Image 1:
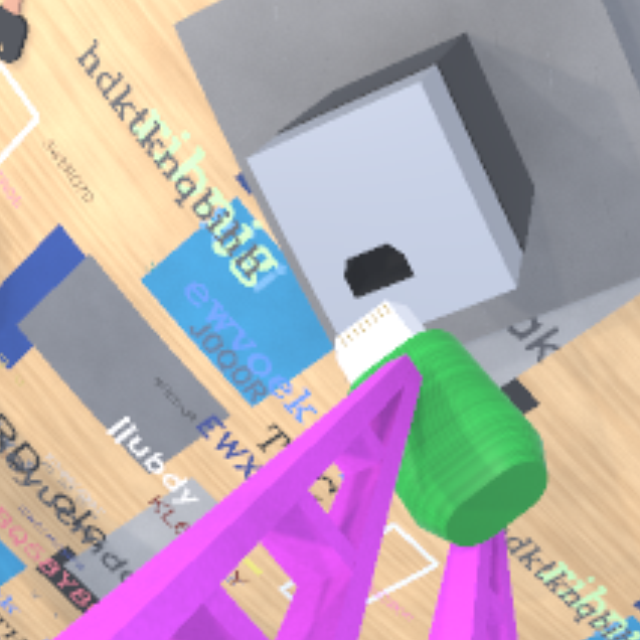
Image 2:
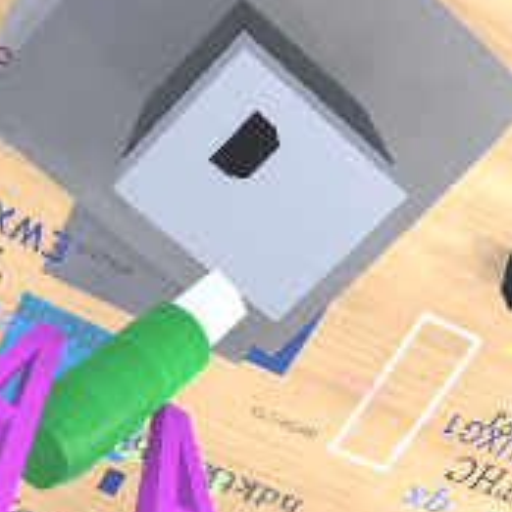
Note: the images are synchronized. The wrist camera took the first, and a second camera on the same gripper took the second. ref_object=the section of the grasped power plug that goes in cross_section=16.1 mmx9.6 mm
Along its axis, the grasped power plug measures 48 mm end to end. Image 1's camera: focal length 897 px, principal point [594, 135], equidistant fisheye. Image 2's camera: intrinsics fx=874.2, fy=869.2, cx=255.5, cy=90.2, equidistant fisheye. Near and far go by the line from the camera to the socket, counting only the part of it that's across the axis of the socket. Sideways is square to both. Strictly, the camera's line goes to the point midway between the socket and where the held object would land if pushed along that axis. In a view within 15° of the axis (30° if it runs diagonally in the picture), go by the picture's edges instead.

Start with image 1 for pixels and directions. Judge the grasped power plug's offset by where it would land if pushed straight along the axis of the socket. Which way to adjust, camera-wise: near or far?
Far.
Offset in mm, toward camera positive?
14.1 mm
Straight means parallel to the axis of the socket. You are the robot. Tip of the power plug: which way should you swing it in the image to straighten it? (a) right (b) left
a
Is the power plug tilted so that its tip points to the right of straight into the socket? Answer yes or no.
no
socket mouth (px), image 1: [375, 269]
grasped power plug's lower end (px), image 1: [373, 335]
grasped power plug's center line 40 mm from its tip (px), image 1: [473, 473]
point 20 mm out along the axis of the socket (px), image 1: [356, 303]
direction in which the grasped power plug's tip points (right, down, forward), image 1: [-0.54, -0.34, 0.77]
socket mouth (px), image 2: [248, 148]
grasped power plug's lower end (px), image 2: [213, 308]
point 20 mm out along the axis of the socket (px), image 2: [249, 177]
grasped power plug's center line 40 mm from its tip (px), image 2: [67, 428]
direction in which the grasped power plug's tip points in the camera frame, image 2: [0.52, -0.29, 0.80]
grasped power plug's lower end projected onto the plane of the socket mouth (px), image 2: [219, 202]
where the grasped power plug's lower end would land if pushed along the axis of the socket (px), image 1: [421, 232]
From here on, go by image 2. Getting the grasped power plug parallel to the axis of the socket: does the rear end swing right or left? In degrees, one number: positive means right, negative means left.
33
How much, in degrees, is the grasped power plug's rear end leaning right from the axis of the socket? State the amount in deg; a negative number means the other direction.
-33
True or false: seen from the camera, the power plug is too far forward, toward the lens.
False
